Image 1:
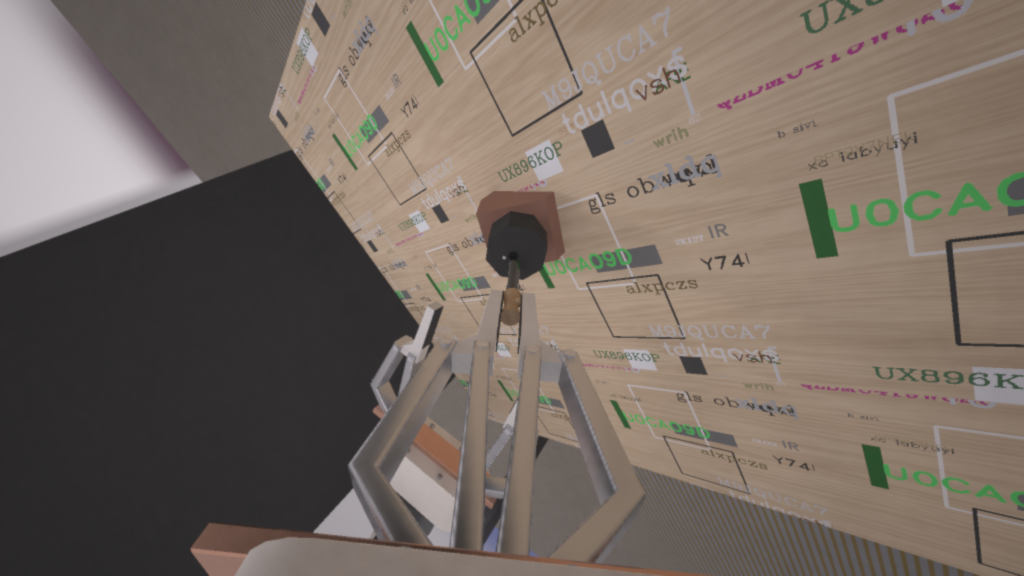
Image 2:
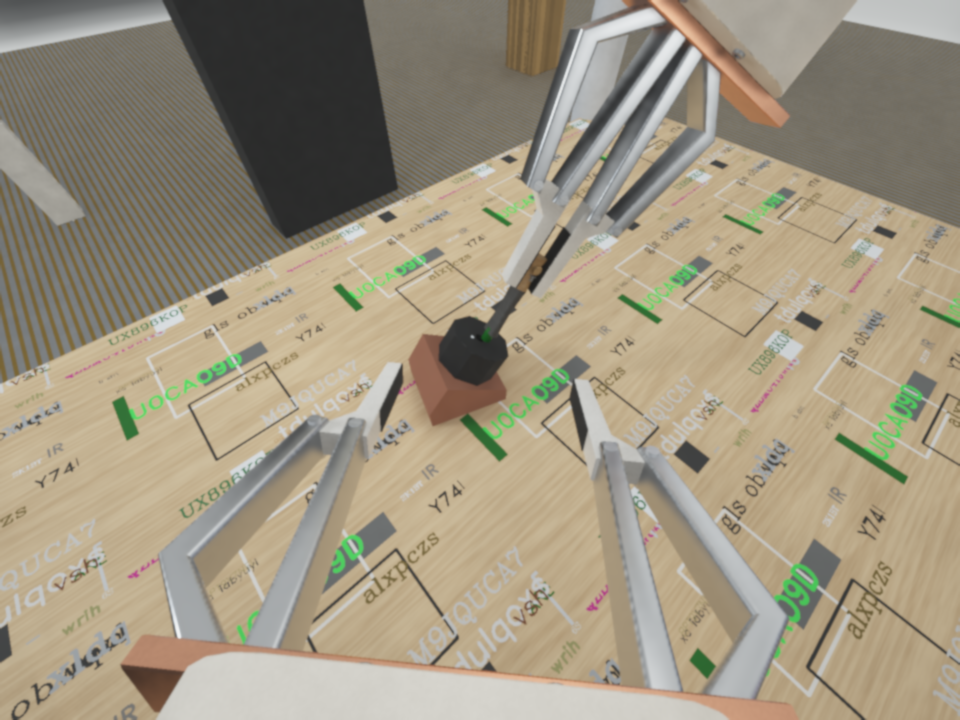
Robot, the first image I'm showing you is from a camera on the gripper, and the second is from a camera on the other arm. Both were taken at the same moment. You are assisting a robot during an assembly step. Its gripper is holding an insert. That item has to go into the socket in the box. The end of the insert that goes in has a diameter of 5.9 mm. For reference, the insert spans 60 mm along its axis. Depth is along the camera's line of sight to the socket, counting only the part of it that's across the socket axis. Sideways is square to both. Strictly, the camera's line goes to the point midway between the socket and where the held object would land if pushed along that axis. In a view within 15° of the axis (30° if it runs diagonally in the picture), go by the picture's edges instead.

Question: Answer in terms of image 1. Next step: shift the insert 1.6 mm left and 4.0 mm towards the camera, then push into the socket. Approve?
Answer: Not yet. Tilt the insert's back end 5.8 degrees away from the camera, pivoting on its leading end. Then make that move, and push it straight in.
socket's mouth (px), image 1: [513, 255]
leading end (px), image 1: [515, 263]
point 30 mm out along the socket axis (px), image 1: [510, 282]
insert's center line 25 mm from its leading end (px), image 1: [513, 282]
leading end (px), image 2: [485, 339]
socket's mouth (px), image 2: [480, 338]
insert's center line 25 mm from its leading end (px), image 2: [506, 307]
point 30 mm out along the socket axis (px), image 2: [505, 301]
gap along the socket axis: 3.0 mm
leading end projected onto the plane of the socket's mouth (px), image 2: [483, 343]
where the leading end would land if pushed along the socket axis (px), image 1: [515, 261]

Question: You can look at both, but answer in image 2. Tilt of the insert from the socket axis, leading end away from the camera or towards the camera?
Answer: towards
